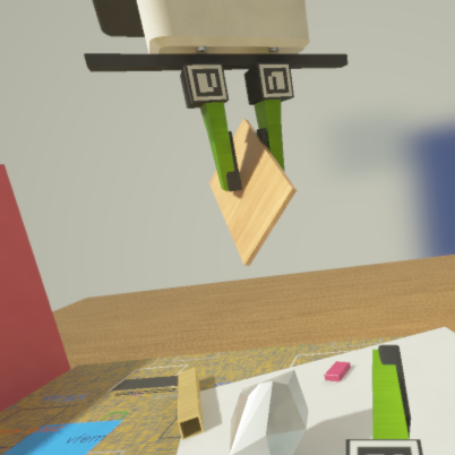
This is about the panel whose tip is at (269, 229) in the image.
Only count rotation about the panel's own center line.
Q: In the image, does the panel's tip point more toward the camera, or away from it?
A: toward

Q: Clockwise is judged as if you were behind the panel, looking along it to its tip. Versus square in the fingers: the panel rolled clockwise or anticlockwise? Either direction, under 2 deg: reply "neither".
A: anticlockwise

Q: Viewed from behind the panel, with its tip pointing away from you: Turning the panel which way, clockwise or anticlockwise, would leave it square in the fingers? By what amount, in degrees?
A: clockwise, 31.4 deg

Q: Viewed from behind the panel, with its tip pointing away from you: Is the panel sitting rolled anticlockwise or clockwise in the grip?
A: anticlockwise

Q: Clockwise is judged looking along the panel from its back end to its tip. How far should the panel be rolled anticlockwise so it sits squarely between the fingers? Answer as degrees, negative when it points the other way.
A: -31.4
